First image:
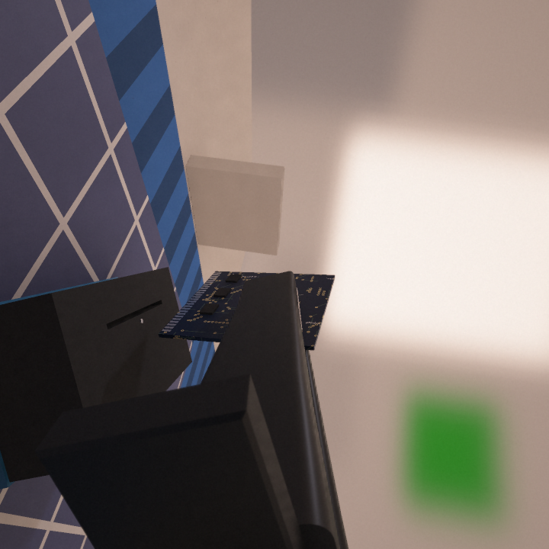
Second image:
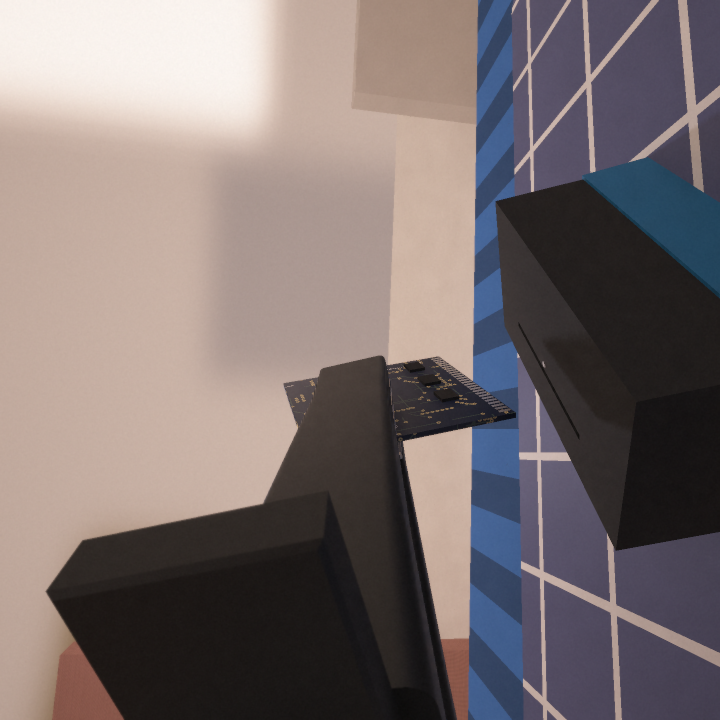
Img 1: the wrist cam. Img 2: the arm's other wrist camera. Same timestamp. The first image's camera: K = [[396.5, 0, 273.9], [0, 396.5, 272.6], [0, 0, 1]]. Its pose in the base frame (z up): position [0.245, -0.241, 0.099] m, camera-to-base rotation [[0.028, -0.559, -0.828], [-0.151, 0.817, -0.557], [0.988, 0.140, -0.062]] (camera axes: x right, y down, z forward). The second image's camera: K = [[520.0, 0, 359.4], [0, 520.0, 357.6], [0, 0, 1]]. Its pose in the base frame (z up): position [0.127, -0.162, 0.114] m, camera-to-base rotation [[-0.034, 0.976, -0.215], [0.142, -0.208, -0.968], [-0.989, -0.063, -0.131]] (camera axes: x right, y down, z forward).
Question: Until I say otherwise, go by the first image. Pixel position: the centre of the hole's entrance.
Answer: (138, 312)

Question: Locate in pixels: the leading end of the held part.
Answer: (190, 299)

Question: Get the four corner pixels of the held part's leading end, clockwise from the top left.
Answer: (214, 271), (215, 274), (159, 336), (158, 332)

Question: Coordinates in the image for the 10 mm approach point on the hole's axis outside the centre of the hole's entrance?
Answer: (160, 307)

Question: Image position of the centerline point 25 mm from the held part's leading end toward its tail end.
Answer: (245, 302)

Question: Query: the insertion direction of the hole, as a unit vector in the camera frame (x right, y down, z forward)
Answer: [-0.97, 0.22, 0.09]

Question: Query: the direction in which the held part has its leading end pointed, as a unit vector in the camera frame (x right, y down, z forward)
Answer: [-0.96, -0.03, 0.27]

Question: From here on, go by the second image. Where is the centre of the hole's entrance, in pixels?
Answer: (545, 373)

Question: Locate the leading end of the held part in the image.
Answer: (472, 382)

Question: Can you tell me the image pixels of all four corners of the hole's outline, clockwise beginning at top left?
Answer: (518, 321), (579, 434), (579, 439), (518, 326)

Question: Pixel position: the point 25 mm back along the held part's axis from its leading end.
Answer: (398, 396)

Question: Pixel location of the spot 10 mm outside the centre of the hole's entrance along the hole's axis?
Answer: (513, 380)

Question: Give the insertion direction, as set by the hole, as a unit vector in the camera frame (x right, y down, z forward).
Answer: [0.97, -0.22, -0.09]

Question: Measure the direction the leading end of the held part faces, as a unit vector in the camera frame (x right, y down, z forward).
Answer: [0.96, -0.16, 0.21]

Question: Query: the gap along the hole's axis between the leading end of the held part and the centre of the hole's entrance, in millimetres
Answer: 22.4

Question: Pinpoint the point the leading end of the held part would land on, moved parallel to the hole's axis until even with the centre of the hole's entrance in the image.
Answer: (541, 367)

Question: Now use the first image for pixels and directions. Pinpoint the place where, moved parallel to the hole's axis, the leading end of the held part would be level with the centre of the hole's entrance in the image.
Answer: (141, 310)

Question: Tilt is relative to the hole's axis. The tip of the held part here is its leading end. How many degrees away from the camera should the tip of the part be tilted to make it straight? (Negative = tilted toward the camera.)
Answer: -11°

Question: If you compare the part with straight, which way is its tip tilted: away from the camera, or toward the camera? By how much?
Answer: Away from the camera, 11 degrees

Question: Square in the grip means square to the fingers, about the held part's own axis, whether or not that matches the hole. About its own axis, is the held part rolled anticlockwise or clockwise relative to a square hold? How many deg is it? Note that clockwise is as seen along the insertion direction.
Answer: 1° anticlockwise

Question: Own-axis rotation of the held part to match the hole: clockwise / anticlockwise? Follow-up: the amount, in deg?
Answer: 19° clockwise

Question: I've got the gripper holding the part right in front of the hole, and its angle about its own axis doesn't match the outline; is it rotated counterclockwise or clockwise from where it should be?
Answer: It's rotated 19° counterclockwise from where it should be.

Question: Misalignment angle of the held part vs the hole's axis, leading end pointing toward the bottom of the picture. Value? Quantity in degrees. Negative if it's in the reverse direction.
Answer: -14

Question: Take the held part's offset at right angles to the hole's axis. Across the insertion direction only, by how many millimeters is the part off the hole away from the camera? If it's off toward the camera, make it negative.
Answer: +3.1 mm

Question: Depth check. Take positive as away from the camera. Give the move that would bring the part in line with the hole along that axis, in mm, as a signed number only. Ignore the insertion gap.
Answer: -3.1
